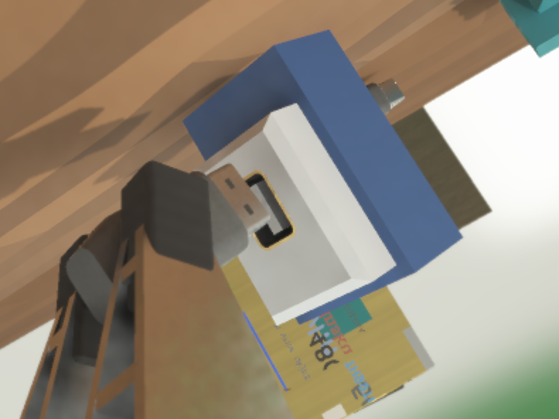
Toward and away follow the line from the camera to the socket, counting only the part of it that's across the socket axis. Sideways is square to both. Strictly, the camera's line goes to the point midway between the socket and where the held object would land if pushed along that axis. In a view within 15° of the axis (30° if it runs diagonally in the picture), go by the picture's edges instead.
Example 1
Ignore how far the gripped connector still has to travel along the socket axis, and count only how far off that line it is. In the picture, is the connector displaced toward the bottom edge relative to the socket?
No
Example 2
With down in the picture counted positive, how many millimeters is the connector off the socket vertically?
-3 mm
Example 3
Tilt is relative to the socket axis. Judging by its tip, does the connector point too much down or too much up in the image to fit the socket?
up
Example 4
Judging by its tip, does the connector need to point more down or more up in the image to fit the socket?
down
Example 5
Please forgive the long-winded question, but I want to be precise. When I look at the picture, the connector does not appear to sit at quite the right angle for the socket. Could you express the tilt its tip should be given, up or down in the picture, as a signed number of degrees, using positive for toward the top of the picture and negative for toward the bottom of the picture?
-4°
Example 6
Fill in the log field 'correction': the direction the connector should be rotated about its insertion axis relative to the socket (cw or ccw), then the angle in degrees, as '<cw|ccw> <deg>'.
cw 5
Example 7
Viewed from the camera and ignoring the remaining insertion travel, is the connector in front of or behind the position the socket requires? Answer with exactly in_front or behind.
in_front
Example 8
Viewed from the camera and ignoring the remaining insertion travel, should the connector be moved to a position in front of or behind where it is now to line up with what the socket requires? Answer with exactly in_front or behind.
behind
